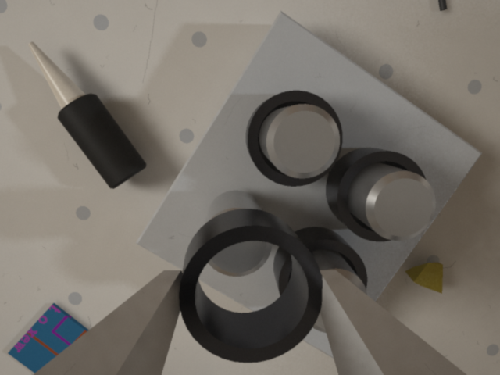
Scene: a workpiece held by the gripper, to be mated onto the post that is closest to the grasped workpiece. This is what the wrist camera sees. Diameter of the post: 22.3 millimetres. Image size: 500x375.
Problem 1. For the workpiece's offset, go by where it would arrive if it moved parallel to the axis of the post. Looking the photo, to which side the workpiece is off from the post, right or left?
Right
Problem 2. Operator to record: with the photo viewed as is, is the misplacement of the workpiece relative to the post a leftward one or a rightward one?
Rightward
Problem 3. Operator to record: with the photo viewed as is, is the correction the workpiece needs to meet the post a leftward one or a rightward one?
Leftward
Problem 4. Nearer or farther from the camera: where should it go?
nearer
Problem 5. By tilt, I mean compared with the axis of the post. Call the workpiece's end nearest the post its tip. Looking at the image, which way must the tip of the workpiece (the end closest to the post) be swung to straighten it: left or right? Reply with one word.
right
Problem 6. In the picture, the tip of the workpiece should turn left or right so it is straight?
right
